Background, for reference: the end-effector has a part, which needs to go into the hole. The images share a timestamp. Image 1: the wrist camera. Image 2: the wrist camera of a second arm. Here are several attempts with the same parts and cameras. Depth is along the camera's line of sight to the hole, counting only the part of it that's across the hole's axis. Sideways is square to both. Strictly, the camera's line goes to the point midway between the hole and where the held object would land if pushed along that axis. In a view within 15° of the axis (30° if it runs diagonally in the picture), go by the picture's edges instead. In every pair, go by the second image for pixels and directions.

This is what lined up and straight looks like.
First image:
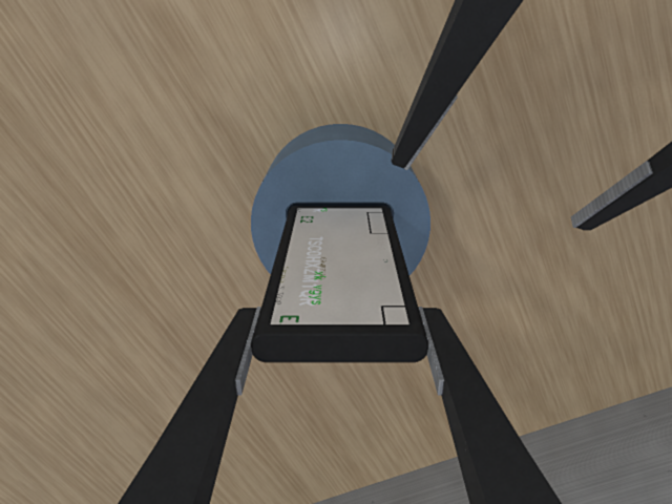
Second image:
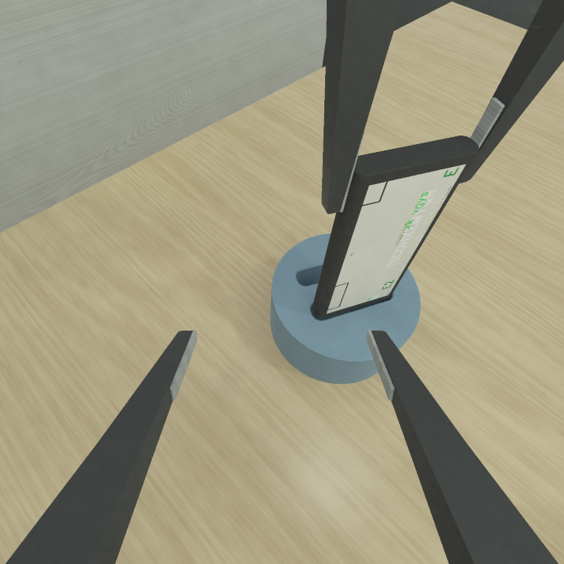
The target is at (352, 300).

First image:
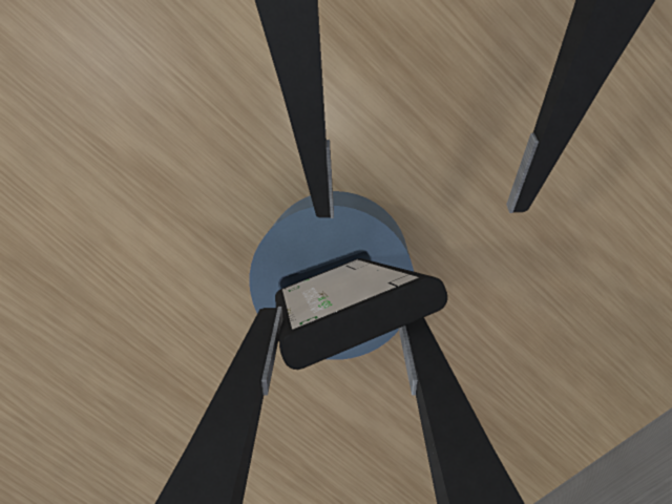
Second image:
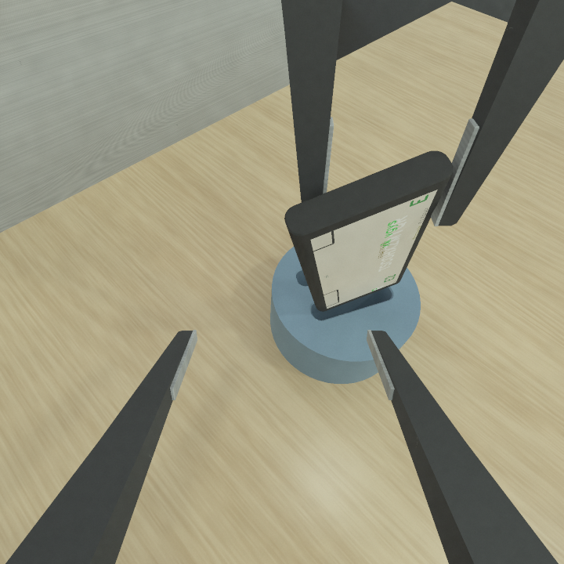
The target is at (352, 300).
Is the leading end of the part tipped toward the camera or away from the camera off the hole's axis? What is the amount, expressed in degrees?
19° away

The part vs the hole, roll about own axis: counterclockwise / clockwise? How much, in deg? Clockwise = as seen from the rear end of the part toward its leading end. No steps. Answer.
1° clockwise

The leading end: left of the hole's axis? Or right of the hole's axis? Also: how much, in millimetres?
0 mm

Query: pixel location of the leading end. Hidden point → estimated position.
(357, 289)

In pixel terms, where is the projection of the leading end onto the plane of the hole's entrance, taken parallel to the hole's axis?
(352, 300)

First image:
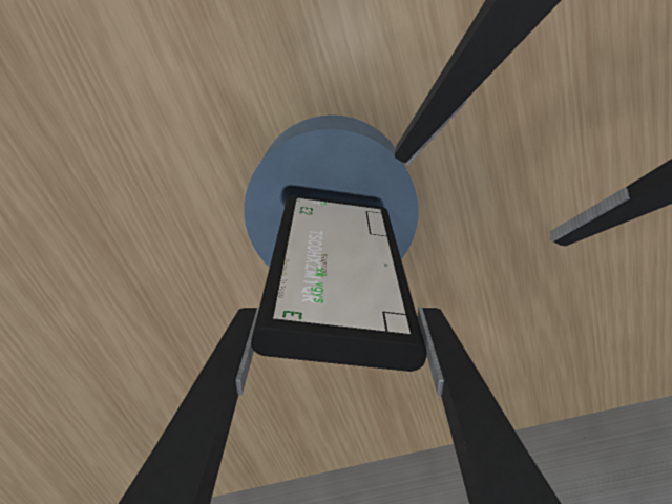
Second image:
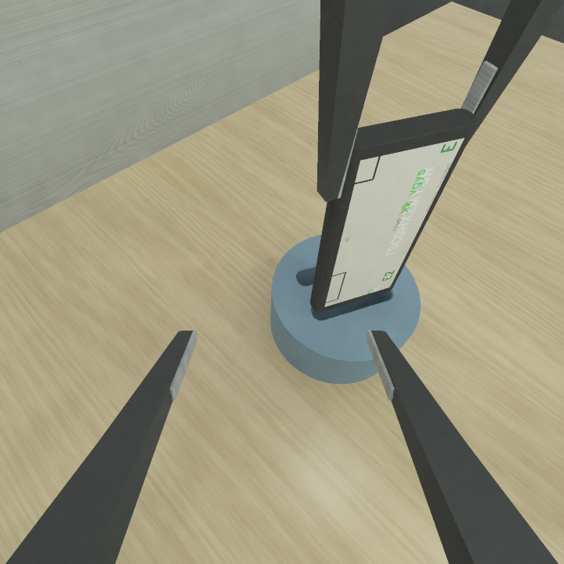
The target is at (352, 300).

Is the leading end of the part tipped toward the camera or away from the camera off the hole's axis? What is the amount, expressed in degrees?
1° toward

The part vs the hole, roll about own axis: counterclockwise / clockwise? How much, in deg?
0°

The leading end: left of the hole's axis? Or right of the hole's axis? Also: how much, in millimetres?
2 mm left

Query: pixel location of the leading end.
(352, 293)

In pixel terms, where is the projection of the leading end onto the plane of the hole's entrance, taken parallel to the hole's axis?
(348, 302)

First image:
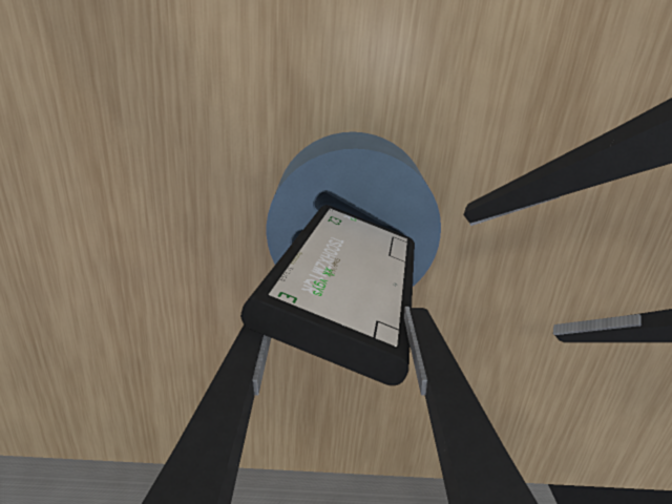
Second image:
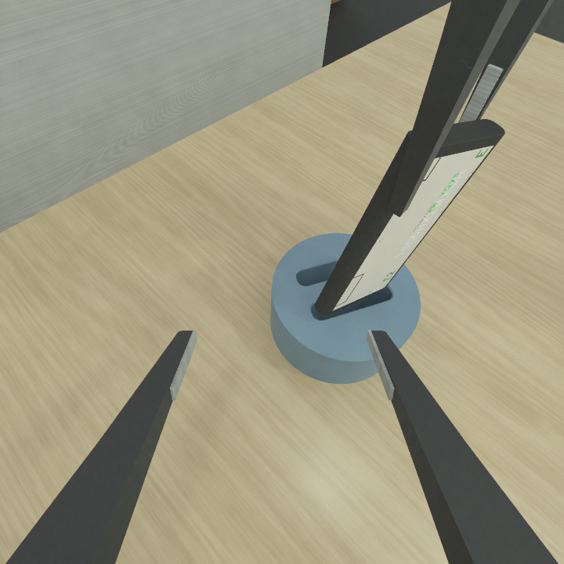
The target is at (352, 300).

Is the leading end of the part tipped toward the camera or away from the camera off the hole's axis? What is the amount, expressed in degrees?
9° toward

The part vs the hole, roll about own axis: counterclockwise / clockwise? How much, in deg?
12° counterclockwise

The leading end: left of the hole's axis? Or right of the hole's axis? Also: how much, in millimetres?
2 mm left

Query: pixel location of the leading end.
(350, 296)

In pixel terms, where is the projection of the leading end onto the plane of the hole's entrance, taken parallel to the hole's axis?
(348, 301)

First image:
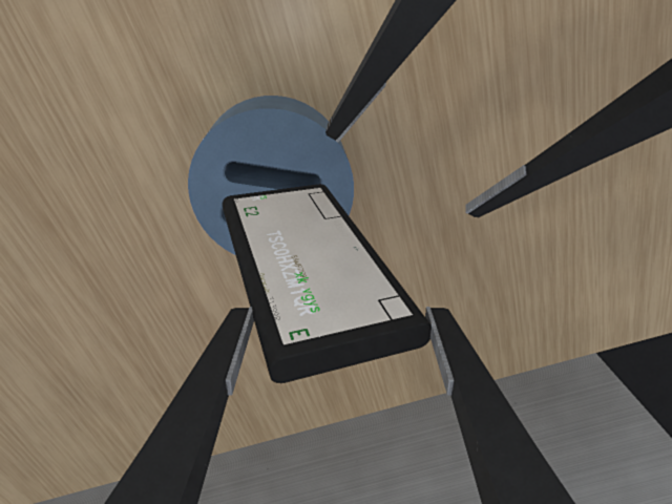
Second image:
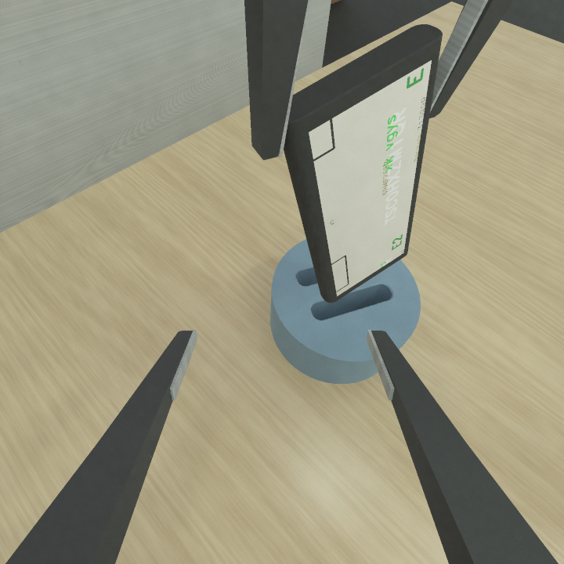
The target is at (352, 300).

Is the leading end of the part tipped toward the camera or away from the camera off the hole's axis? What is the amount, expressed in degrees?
9° away

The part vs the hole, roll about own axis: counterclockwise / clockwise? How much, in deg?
11° counterclockwise

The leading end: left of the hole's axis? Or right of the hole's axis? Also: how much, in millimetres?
0 mm

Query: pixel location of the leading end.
(364, 272)

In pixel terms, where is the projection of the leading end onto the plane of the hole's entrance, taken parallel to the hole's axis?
(350, 304)

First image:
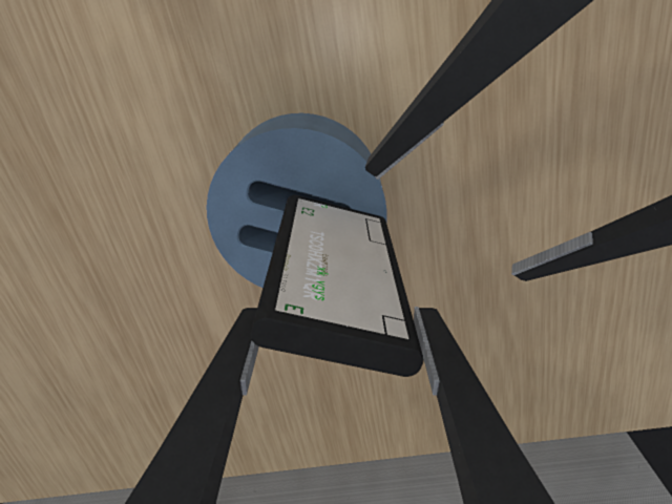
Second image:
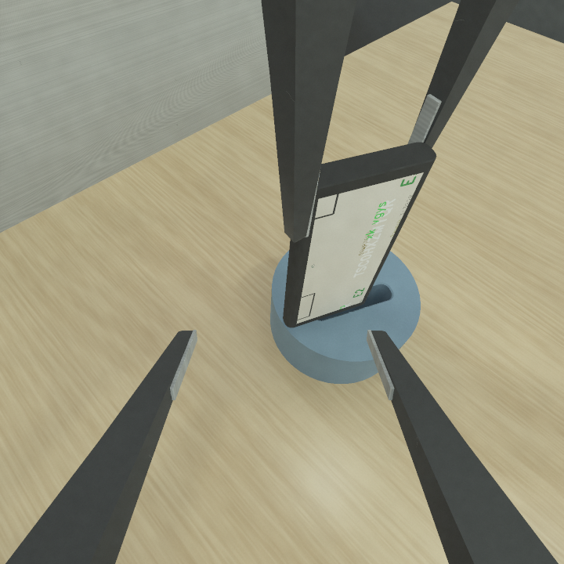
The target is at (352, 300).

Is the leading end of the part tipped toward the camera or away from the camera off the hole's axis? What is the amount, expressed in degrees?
1° away

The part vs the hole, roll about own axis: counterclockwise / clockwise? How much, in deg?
1° counterclockwise

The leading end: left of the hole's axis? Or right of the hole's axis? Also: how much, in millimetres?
14 mm left

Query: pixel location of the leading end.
(324, 308)

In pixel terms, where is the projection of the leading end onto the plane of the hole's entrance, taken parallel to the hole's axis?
(324, 310)
